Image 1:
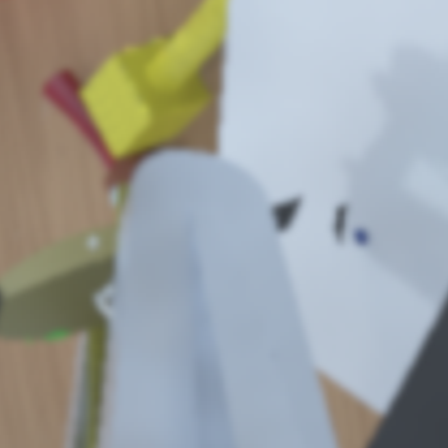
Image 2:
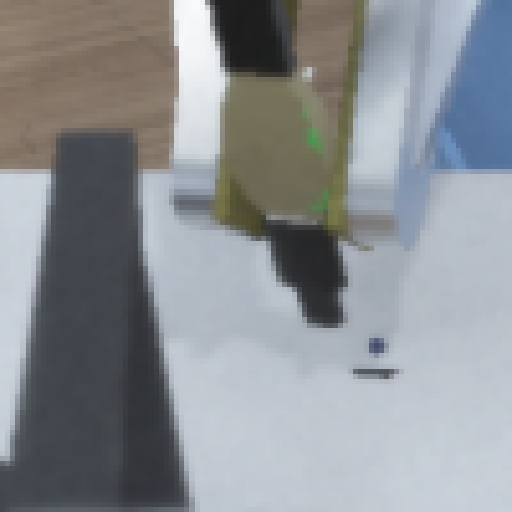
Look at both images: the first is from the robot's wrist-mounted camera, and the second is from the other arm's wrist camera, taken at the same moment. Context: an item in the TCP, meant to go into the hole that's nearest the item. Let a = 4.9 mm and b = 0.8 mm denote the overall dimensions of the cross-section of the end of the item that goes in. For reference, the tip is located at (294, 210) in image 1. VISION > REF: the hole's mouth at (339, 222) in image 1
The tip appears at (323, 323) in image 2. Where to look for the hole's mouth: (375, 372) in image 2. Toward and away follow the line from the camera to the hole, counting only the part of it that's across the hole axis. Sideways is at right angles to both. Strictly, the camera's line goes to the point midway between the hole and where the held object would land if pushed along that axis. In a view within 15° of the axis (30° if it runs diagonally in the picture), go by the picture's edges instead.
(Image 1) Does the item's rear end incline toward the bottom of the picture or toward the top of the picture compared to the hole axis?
Up
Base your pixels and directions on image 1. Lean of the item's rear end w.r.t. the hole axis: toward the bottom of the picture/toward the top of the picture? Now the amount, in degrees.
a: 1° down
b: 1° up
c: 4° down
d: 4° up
d
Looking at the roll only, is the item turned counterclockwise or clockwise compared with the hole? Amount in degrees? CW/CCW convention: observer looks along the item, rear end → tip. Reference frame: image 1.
Unclear from this view: probably between 28° clockwise and 3° counterclockwise. A closer look or another angle would help.
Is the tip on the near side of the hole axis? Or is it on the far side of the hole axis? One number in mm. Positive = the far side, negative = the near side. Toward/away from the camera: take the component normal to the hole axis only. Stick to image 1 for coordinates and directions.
-4
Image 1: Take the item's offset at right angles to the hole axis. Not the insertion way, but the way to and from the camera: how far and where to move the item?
4 mm farther from the camera
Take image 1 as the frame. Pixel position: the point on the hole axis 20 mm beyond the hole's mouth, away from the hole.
(196, 289)
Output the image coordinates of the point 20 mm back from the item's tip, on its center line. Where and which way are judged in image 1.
(141, 263)
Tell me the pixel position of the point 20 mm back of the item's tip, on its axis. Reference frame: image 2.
(291, 193)
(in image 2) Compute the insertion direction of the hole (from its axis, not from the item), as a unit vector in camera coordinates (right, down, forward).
[0.06, 0.69, 0.72]
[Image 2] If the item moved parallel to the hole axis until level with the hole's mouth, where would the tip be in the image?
(328, 369)
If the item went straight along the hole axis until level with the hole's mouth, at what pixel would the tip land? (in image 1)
(347, 185)
